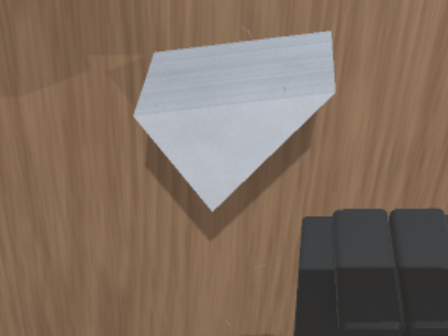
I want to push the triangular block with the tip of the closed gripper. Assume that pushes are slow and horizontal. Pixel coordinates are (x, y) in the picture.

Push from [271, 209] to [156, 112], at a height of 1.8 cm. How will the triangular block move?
It slides, and turns clockwise by about 65° (seen from above).
